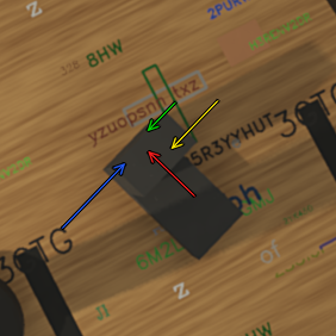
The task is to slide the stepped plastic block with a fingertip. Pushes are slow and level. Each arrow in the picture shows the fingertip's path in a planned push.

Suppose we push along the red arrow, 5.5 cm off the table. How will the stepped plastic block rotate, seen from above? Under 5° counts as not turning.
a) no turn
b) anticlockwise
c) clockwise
a
